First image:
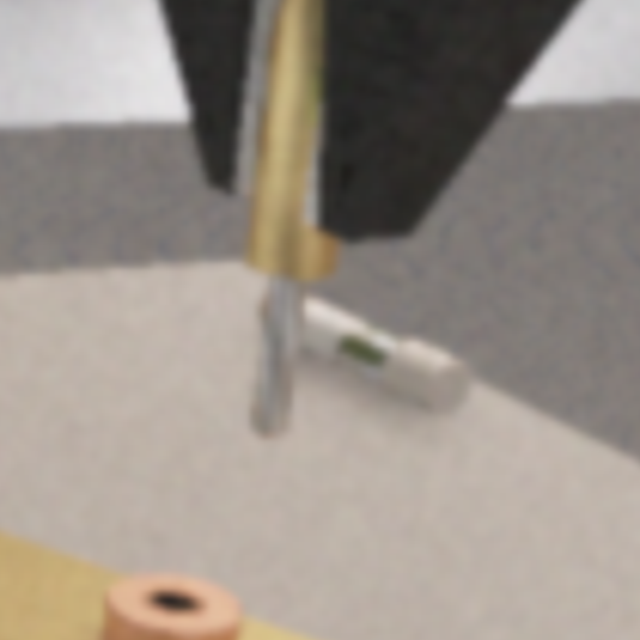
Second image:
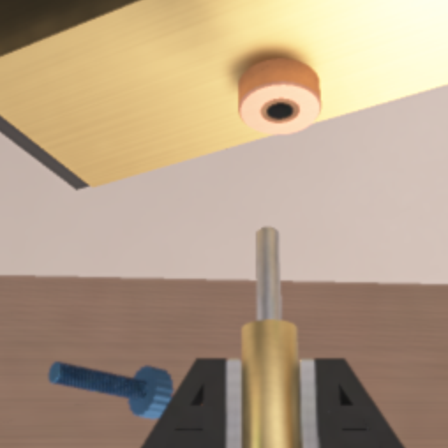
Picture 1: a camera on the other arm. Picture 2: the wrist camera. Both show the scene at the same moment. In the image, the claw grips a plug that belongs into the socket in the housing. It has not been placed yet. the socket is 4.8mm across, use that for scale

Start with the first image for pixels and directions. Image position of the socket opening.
(173, 602)
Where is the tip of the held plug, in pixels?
(267, 433)
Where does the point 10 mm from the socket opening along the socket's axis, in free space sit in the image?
(183, 515)
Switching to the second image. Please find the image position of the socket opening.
(280, 110)
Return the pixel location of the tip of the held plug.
(267, 230)
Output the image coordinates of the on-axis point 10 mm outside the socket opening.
(282, 159)
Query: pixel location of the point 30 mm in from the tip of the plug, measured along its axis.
(270, 403)
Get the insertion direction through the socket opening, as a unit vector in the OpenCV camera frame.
[-0.01, -0.91, 0.42]
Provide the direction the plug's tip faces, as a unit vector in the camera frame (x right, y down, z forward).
[0.00, -0.91, 0.42]
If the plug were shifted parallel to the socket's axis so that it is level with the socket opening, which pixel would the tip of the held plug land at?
(264, 137)
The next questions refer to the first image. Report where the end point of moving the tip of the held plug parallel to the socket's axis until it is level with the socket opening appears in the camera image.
(247, 601)
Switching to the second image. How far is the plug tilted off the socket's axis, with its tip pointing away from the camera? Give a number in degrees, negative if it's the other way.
0
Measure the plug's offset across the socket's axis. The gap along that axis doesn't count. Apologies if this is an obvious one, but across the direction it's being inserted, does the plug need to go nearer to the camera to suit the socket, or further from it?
nearer
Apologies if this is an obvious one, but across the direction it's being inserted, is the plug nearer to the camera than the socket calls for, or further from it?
further
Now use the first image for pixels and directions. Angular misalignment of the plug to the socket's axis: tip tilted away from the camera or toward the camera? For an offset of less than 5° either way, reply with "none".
none
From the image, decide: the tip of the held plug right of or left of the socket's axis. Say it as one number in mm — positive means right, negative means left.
7.5
